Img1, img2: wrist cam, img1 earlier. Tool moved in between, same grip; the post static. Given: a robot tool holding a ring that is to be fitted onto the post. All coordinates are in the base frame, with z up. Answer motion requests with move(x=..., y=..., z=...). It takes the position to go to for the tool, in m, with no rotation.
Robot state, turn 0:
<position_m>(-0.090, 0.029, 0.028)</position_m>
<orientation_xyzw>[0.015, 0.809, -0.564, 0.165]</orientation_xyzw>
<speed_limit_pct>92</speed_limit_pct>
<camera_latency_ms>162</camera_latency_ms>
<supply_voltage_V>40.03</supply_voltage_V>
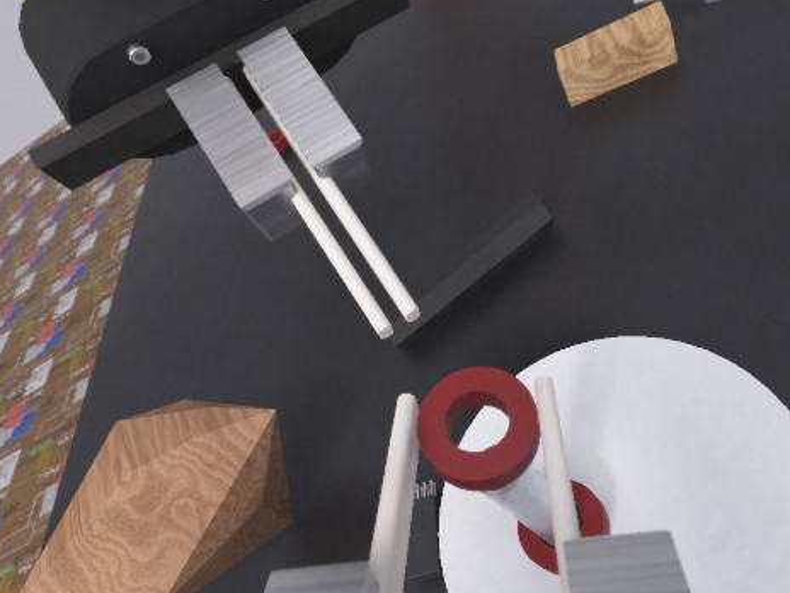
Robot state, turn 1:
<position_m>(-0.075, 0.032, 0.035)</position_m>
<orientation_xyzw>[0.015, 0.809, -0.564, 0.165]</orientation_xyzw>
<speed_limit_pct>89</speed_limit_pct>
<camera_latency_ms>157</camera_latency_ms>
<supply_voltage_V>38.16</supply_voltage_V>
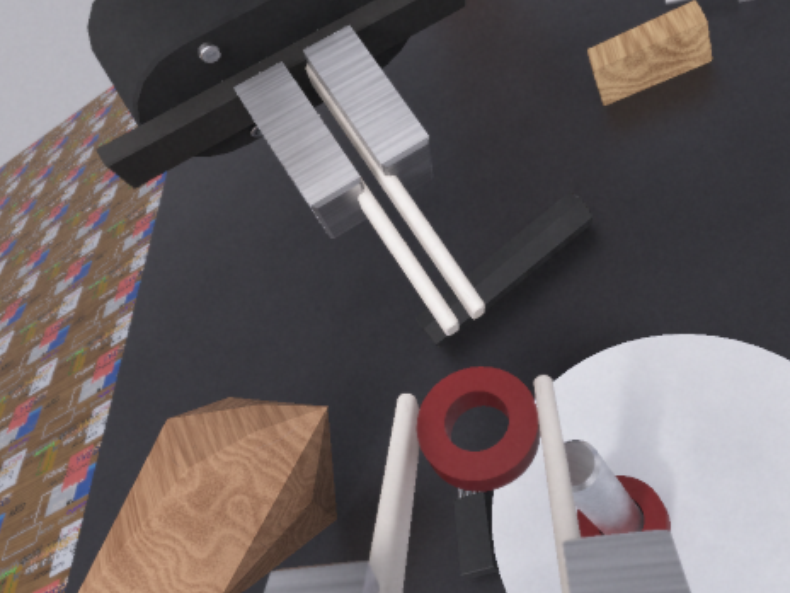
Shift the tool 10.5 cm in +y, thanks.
move(x=-0.075, y=0.137, z=0.035)
